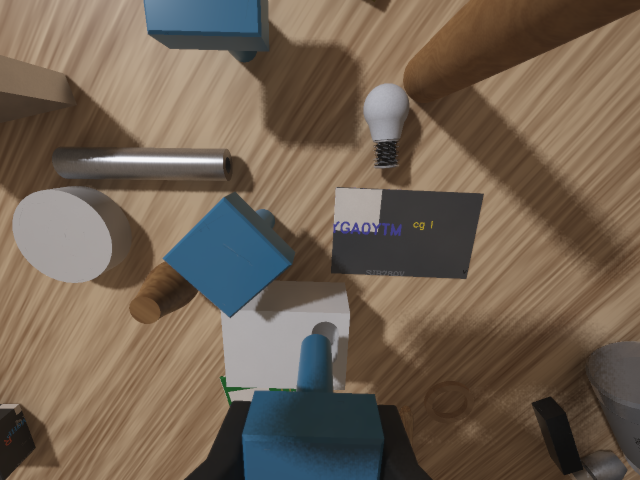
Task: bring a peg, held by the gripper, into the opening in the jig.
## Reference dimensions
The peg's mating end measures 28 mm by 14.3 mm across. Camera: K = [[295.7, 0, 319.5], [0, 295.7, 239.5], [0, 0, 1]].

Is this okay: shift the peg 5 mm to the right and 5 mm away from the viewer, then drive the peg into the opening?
Yes. It's already straight, so go ahead.
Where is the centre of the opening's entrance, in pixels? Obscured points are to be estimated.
(324, 344)
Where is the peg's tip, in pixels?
(315, 359)
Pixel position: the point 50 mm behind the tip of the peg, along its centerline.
(312, 468)
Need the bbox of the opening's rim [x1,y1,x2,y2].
[311, 321, 338, 365]
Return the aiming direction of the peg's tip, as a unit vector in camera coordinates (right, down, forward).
[0.01, -0.29, 0.96]
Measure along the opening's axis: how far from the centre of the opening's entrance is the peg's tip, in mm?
19 mm
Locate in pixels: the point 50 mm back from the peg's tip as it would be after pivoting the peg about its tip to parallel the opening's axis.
(312, 468)
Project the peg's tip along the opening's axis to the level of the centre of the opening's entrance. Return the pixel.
(316, 335)
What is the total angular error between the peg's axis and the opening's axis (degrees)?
0°
